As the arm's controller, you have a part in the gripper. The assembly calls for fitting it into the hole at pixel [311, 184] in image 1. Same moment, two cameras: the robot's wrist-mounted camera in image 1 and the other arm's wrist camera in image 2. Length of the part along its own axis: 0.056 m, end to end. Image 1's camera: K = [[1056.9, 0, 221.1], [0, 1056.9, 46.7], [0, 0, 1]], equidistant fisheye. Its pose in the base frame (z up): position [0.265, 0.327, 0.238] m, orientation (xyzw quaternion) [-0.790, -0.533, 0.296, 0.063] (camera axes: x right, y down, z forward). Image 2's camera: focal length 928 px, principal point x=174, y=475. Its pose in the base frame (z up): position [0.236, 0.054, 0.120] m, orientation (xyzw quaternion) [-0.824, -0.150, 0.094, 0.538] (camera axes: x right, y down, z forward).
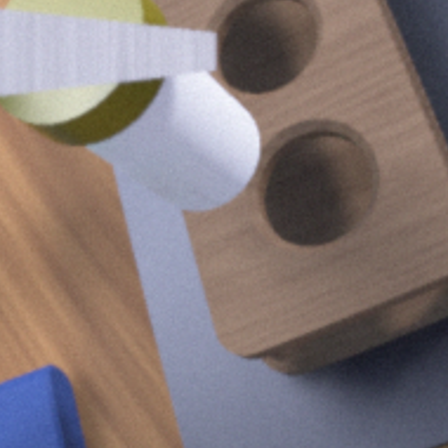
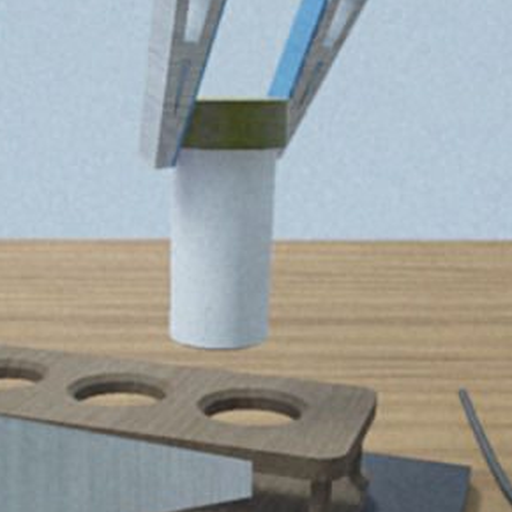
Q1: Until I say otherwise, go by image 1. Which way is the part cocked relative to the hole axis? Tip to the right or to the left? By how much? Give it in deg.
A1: 0 degrees
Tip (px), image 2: x=219, y=338
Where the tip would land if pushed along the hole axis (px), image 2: x=216, y=419
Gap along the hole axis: 2.15 cm
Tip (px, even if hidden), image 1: x=205, y=155
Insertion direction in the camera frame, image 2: [-0.01, 0.92, 0.40]
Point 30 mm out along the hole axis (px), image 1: x=259, y=136
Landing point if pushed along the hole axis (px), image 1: x=246, y=187

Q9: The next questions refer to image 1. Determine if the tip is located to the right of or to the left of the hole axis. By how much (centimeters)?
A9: 1.49 cm left

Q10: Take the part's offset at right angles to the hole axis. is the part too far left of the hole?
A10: yes
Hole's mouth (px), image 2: x=252, y=405
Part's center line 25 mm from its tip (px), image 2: x=221, y=236
